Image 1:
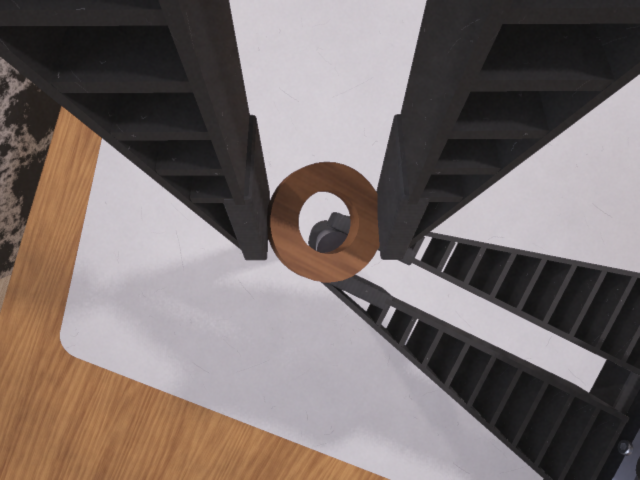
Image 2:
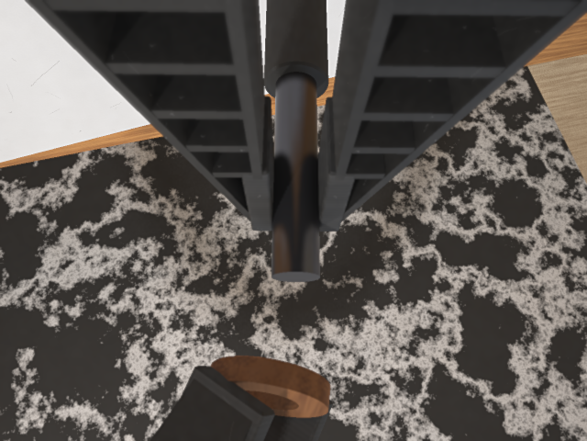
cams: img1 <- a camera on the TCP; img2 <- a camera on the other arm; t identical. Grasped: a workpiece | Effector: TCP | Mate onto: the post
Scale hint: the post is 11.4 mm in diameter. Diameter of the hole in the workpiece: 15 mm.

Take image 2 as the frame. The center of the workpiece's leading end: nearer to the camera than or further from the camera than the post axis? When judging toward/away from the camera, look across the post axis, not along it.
Further

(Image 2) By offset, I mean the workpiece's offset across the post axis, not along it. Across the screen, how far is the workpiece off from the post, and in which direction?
5.6 mm to the left

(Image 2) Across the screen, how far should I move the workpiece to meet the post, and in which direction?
5.6 mm to the right

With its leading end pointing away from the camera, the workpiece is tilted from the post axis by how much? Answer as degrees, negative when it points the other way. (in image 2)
16

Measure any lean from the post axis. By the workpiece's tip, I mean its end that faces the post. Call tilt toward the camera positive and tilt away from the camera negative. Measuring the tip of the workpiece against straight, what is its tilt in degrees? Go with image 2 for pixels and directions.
-16°

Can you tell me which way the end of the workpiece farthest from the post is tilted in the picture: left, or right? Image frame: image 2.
Left

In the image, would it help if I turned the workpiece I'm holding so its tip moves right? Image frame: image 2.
No

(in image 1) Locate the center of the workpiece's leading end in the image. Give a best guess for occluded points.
[322, 222]

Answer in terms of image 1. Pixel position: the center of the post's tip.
[336, 251]

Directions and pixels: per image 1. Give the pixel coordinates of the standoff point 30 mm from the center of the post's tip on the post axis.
[342, 259]

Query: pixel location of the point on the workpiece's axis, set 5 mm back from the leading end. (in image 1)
[329, 222]

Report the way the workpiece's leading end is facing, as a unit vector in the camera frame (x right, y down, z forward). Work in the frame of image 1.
[-0.31, -0.03, 0.95]

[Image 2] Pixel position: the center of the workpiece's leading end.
[270, 377]

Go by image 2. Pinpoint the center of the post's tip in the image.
[295, 277]

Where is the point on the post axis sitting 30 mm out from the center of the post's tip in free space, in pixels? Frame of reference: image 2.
[295, 418]

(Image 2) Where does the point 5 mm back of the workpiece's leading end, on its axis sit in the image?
[266, 399]

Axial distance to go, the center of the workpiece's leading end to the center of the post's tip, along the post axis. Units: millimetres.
22.0 mm

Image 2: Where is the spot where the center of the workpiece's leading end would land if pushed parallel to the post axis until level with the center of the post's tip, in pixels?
[272, 283]

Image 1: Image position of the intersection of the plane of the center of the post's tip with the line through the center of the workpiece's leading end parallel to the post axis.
[321, 222]
